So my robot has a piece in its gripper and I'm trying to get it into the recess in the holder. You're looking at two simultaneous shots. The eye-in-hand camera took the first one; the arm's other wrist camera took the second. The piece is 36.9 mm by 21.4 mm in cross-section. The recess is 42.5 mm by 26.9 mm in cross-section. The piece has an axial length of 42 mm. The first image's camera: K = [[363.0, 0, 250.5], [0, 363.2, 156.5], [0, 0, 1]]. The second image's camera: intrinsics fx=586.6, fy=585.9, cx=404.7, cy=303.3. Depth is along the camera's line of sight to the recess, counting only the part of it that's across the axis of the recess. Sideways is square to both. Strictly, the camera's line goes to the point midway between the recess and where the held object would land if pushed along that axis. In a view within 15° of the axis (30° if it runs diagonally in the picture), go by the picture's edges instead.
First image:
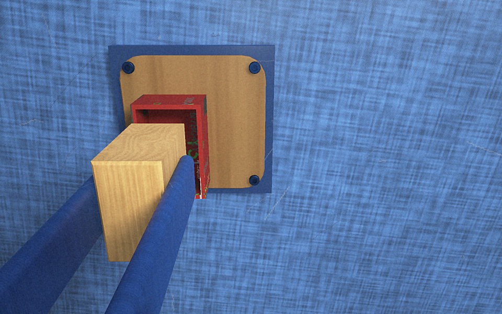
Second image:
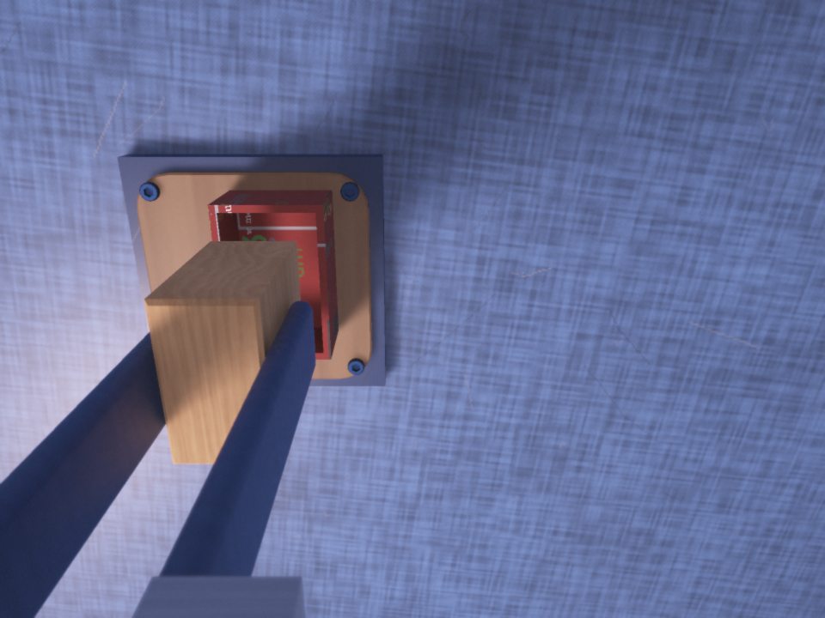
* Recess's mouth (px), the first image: [169, 154]
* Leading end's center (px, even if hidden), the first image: [162, 164]
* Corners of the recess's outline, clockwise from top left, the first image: [135, 109], [196, 109], [200, 194], [145, 194]
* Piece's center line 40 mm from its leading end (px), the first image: [134, 212]
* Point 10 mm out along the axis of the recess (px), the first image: [164, 162]
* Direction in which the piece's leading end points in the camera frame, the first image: [0.00, -0.37, 0.93]
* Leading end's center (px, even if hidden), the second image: [261, 308]
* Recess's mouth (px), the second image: [272, 286]
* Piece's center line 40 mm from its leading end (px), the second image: [215, 383]
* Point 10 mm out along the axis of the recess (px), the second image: [264, 298]
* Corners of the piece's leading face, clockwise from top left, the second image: [215, 243], [293, 243], [302, 367], [231, 367]
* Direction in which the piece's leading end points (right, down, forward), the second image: [0.00, -0.37, 0.93]
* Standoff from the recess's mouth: 15 mm
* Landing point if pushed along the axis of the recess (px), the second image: [272, 289]
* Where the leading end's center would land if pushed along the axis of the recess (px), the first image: [169, 152]
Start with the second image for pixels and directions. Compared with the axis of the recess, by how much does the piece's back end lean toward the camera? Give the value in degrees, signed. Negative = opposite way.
0
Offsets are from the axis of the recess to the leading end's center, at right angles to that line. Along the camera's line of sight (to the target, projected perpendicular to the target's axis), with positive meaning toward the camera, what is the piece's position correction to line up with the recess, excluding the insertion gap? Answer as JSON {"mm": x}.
{"mm": 1}
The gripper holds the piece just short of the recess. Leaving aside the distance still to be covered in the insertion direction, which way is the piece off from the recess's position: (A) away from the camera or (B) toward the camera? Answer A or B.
A
